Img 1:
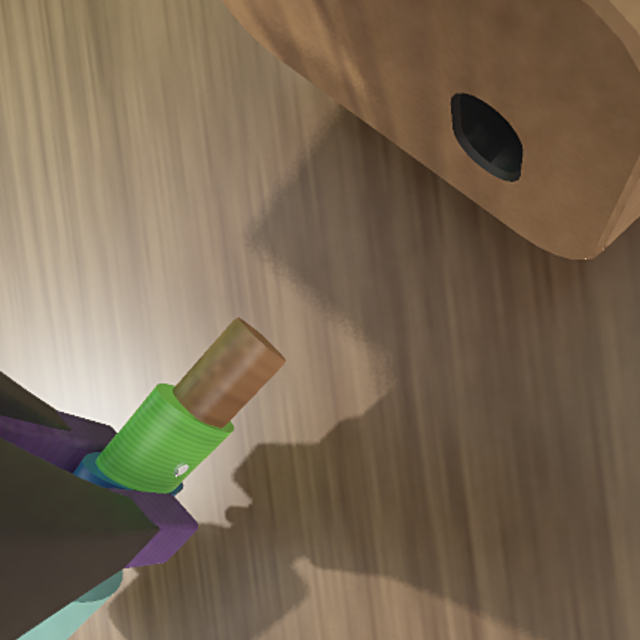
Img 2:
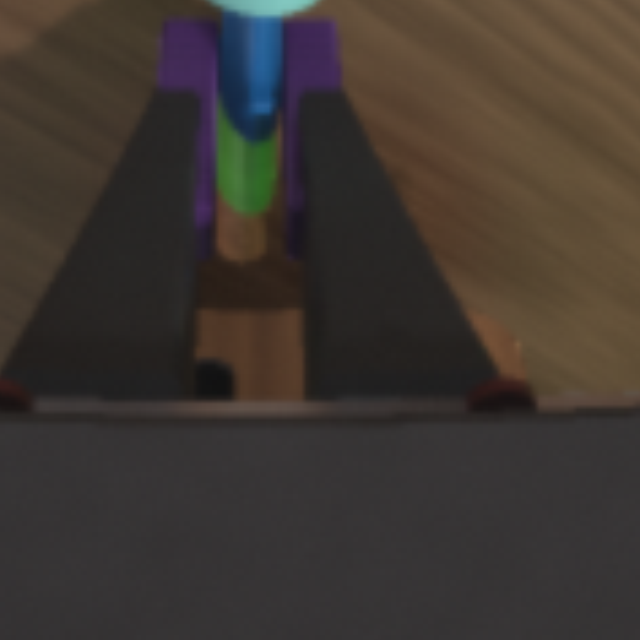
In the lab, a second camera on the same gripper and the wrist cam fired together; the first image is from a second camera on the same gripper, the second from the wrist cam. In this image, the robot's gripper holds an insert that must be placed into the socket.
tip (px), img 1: (262, 339)
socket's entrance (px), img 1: (485, 140)
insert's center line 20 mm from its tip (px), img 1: (146, 465)
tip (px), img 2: (239, 237)
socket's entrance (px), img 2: (206, 389)
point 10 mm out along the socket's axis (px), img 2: (205, 334)
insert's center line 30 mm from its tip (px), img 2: (252, 20)
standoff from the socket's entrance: 24.9 mm
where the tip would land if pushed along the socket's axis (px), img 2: (240, 383)
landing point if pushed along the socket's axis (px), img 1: (448, 120)
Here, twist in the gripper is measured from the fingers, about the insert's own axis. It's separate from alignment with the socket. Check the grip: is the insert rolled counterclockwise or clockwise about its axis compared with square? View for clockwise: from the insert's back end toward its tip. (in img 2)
counterclockwise
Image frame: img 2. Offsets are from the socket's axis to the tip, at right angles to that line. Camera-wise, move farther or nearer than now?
Nearer
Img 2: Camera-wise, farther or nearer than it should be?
Farther
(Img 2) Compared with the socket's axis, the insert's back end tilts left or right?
right
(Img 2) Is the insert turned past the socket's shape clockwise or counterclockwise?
counterclockwise
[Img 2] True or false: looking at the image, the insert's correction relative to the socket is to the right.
False
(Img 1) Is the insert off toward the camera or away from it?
away
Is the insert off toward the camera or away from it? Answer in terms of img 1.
away
